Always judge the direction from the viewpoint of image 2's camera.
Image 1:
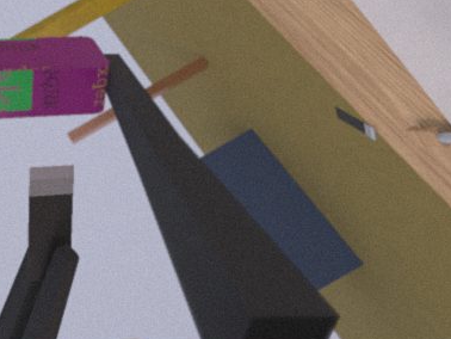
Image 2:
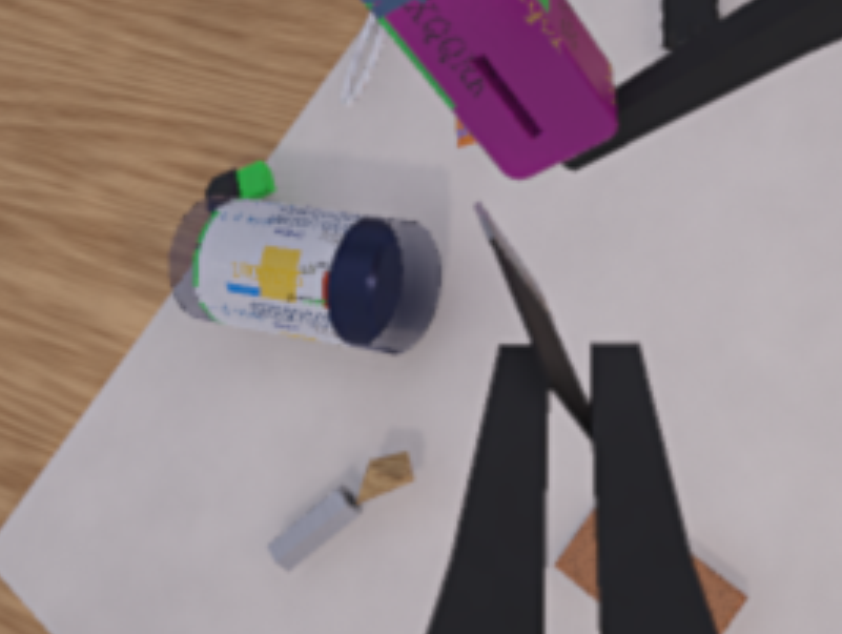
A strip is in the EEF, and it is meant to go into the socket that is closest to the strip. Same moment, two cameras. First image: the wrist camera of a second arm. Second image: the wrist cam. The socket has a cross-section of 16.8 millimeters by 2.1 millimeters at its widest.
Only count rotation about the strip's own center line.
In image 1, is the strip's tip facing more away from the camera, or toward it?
Toward
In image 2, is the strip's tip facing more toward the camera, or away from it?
Away
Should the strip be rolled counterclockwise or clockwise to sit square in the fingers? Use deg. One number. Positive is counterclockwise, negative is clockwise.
-29
